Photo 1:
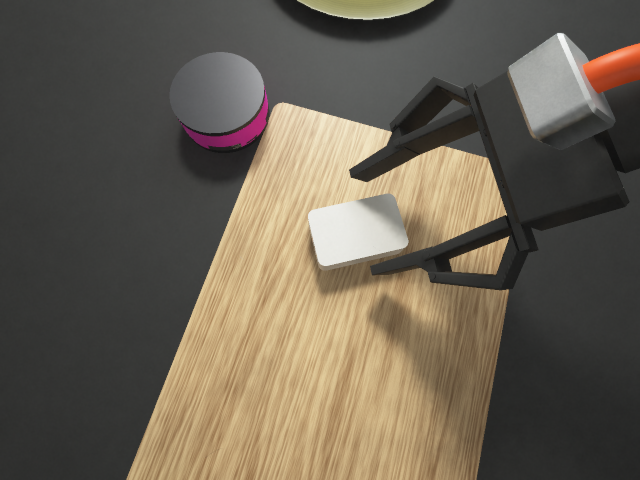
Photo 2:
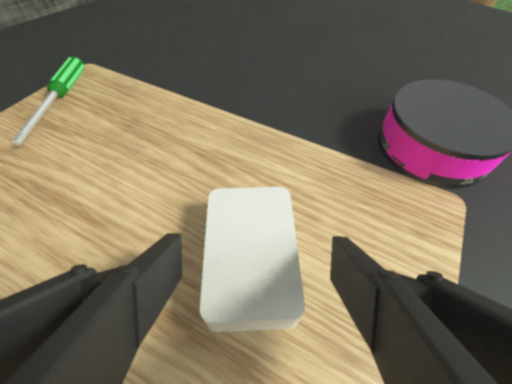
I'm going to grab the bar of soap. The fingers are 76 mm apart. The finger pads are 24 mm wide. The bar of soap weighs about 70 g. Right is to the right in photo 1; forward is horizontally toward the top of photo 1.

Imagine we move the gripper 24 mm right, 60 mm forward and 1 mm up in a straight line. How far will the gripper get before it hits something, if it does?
About 13 mm
